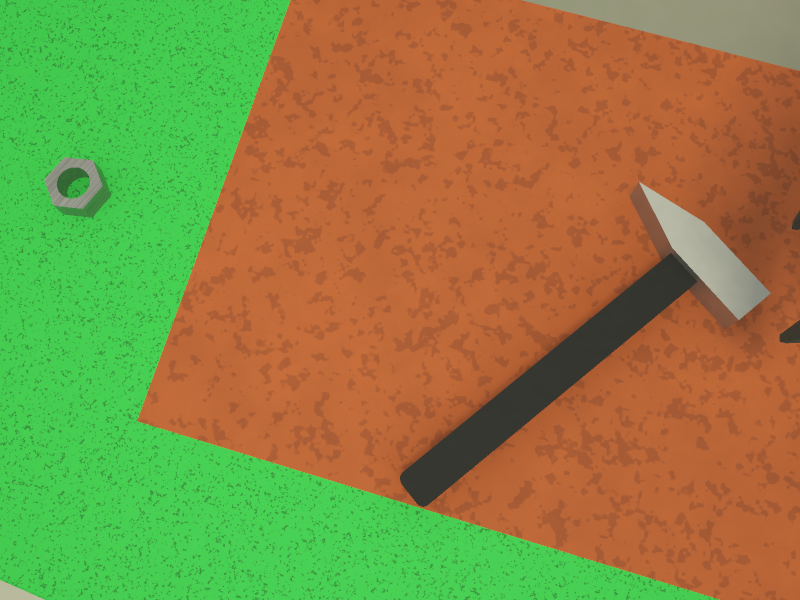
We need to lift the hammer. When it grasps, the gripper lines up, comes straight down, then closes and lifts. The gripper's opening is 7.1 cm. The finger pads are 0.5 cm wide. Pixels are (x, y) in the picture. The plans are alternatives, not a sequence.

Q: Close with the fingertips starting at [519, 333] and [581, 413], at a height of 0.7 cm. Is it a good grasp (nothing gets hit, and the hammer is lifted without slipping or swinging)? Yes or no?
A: No

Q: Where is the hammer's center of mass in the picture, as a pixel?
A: [682, 275]

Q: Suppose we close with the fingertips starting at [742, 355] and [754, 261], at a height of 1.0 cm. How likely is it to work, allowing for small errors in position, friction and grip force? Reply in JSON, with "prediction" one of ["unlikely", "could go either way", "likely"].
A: {"prediction": "unlikely"}
